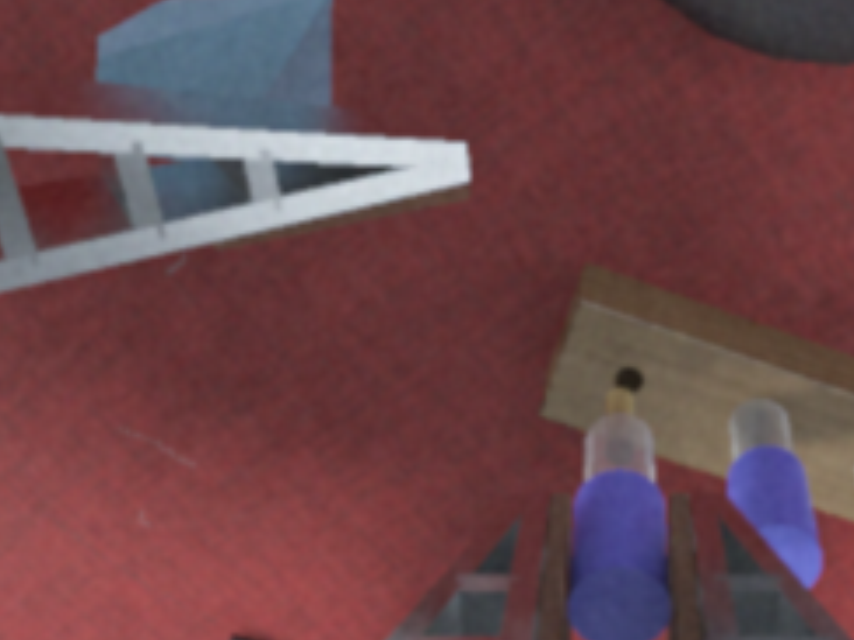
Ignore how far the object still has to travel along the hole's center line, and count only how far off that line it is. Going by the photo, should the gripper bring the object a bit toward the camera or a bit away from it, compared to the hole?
A bit away from the camera, 1.5 mm.
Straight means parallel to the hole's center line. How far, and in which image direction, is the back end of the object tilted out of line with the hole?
2° to the right
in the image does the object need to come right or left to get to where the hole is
right
